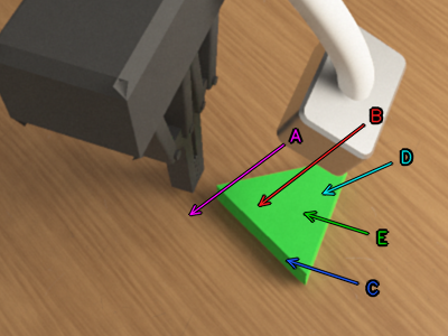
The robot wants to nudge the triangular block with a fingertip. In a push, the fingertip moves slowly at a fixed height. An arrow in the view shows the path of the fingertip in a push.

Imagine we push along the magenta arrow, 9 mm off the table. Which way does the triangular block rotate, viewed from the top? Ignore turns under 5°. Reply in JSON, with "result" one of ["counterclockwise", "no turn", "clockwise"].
{"result": "counterclockwise"}

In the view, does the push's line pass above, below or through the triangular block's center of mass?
Above it

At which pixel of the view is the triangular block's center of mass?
(290, 210)

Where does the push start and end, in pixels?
From (283, 144) to (190, 214)
